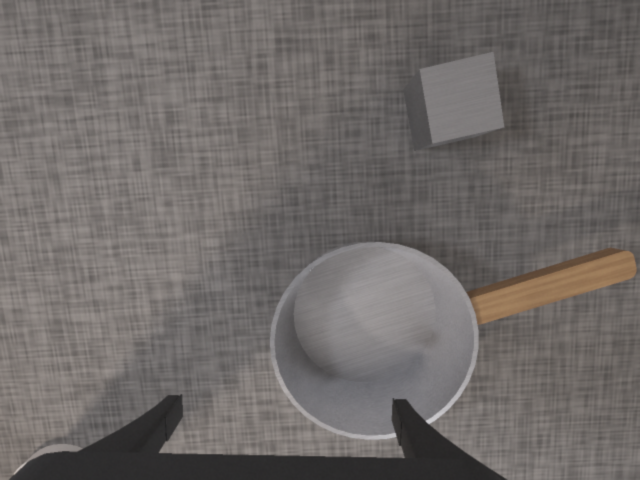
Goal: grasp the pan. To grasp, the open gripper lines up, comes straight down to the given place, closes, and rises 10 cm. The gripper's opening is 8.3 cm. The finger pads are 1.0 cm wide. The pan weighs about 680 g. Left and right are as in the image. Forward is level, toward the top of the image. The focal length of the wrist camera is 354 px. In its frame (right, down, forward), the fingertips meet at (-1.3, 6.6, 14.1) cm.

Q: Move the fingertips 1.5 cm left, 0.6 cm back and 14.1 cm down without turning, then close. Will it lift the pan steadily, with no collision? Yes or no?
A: No

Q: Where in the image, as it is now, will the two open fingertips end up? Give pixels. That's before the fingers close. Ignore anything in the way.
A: (234, 303) and (338, 305)

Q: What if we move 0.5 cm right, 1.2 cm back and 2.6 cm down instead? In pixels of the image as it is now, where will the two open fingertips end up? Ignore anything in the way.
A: (216, 395) and (391, 398)

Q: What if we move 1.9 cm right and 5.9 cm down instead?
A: (258, 341) and (406, 344)

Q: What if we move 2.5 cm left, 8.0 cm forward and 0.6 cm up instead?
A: (92, 202) and (330, 205)

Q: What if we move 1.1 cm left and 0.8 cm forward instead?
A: (154, 387) and (364, 390)

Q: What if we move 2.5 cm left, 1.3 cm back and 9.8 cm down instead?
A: (203, 335) and (326, 337)

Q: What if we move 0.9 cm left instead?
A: (161, 405) and (370, 408)
